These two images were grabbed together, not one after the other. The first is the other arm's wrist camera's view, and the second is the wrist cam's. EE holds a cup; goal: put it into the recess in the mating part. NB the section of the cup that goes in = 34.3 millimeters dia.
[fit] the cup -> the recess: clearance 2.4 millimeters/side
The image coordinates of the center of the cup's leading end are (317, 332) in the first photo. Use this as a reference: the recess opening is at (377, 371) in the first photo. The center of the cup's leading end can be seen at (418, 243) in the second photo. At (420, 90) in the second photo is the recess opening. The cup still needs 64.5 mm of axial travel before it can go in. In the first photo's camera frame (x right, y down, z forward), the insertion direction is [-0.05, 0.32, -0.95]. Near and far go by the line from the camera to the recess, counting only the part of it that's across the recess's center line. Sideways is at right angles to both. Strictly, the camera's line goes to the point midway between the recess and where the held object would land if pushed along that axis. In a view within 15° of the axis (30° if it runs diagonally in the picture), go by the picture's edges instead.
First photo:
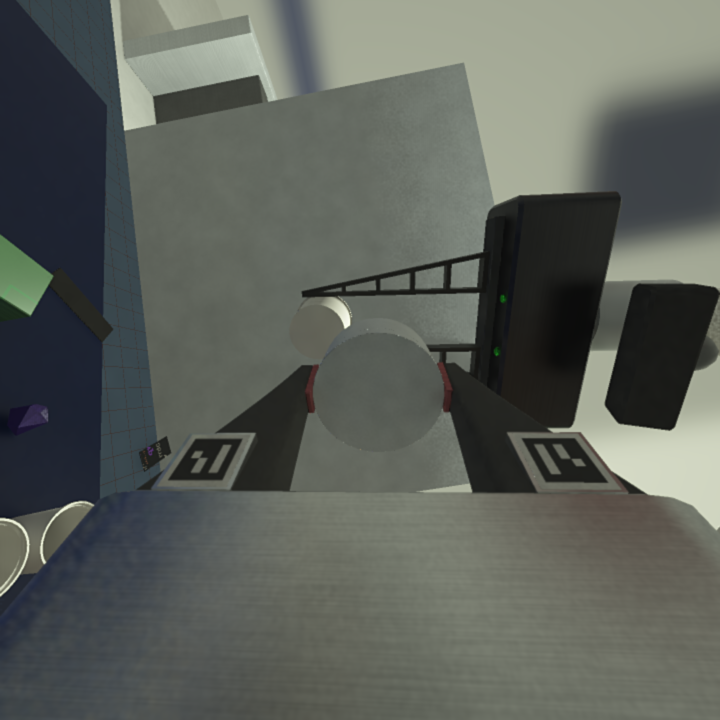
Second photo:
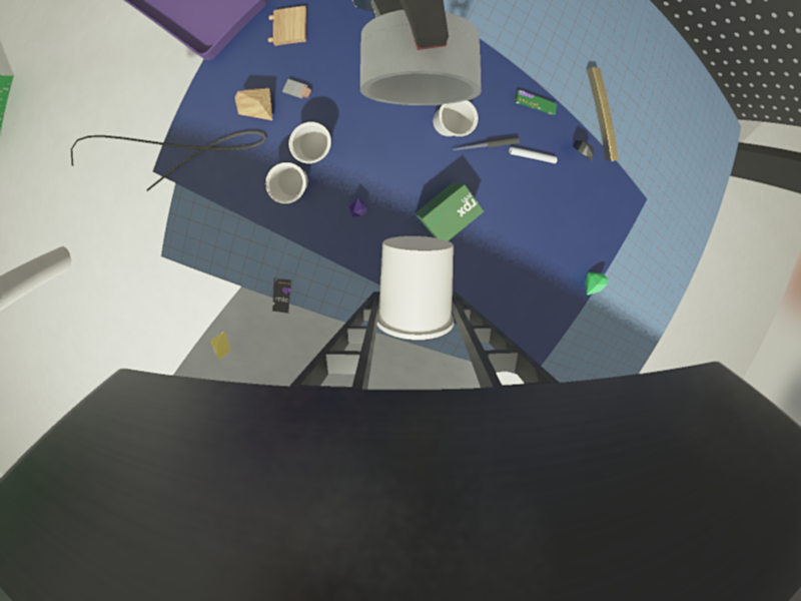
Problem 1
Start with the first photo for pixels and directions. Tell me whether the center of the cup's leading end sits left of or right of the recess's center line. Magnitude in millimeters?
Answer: left, 34.3 mm
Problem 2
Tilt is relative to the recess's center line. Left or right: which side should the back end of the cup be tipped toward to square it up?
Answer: Right
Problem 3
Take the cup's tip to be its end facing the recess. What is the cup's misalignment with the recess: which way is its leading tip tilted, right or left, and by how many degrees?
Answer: Right, 2 degrees
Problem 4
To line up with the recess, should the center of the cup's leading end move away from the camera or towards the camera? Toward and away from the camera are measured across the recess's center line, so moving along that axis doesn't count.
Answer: towards
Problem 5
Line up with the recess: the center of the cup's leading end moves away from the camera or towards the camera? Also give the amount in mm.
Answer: towards, 12.7 mm
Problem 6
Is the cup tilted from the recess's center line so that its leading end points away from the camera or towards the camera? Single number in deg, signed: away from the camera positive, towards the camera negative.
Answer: -2
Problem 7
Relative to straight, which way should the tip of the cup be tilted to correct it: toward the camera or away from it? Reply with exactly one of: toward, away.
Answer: away
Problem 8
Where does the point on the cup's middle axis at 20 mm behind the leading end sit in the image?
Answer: (321, 326)
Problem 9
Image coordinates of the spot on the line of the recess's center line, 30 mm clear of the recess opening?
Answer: (377, 349)
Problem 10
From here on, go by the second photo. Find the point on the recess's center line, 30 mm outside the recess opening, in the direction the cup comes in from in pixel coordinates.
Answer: (420, 167)
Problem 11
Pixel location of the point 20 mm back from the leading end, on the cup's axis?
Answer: (416, 281)
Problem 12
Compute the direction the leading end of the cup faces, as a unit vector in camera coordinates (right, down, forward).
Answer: [0.02, -0.93, -0.38]
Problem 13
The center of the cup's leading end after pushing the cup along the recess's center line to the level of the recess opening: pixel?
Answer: (418, 112)
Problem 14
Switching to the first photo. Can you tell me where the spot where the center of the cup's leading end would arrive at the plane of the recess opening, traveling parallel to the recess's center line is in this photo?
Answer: (289, 369)
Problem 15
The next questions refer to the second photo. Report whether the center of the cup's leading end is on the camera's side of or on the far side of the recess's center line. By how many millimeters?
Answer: far side, 36.6 mm
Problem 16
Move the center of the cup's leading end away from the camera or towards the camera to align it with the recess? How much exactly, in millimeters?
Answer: towards, 36.6 mm
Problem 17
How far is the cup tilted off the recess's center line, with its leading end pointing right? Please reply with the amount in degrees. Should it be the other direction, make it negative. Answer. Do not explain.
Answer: 1
